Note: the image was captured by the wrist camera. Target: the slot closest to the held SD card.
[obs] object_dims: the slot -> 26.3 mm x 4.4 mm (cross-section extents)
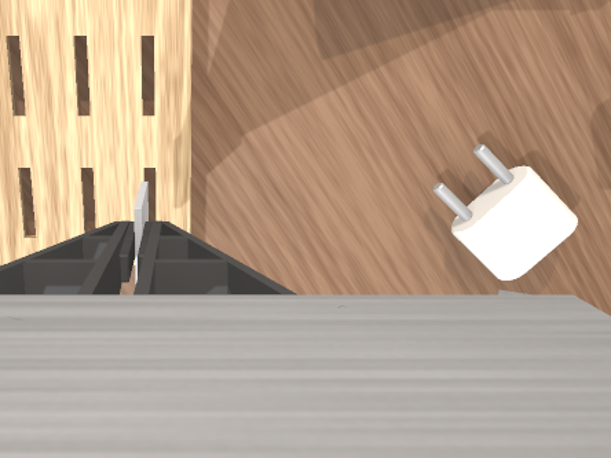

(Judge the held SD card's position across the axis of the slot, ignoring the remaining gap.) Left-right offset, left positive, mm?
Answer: 1 mm
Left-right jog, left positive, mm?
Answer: -1 mm
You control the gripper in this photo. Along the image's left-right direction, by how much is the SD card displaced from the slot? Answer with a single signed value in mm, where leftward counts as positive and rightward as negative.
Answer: +1 mm
